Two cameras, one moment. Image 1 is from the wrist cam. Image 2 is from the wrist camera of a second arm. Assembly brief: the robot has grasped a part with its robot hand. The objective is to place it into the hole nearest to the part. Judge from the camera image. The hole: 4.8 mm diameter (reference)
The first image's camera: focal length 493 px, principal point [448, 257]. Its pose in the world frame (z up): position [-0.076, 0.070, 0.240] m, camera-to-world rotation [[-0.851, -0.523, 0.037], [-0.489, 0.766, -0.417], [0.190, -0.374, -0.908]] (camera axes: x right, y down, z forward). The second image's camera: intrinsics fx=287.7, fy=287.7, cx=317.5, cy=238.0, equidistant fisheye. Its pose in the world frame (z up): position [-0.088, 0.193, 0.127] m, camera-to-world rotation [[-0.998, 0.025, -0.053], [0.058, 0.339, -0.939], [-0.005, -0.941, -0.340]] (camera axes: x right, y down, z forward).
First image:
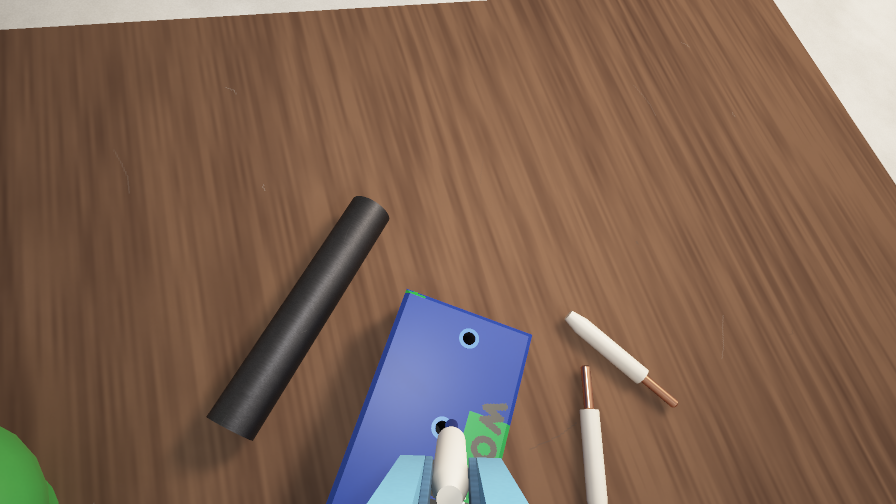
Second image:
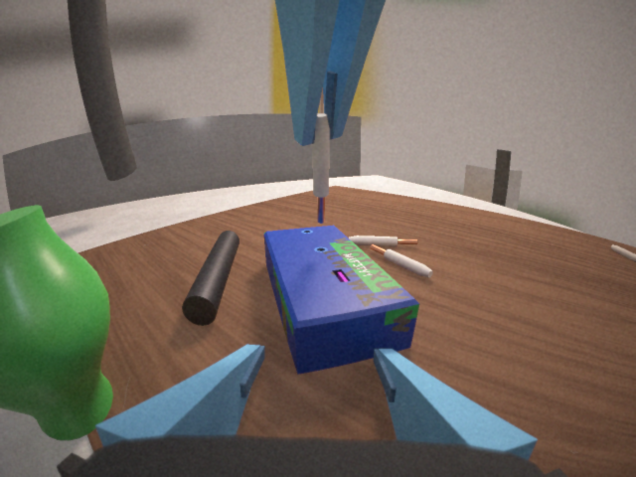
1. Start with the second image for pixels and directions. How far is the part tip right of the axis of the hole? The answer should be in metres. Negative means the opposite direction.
0.000
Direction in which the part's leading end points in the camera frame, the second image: [0.01, 0.76, 0.65]
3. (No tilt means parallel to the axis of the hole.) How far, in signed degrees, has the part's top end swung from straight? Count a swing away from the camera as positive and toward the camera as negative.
-21°
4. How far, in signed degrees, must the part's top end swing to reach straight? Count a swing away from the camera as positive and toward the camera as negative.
+21°
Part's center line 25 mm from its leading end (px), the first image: [450, 448]
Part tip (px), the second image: [321, 221]
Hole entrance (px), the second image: [321, 249]
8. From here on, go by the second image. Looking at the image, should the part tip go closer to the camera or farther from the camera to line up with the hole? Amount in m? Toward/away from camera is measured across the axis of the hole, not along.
0.000 m
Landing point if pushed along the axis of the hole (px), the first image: [442, 428]
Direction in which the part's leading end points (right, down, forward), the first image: [0.01, 0.09, 1.00]
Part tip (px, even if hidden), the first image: [451, 425]
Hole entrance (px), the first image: [442, 428]
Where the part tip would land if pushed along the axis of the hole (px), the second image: [321, 249]
